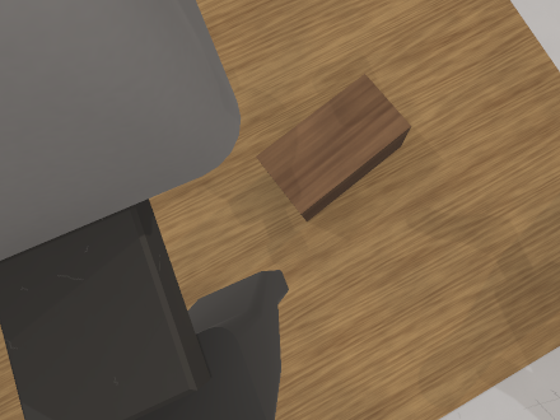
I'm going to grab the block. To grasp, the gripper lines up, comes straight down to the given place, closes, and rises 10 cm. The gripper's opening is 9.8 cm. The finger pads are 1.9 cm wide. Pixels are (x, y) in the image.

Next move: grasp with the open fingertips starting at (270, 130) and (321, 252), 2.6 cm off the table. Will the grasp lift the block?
Yes
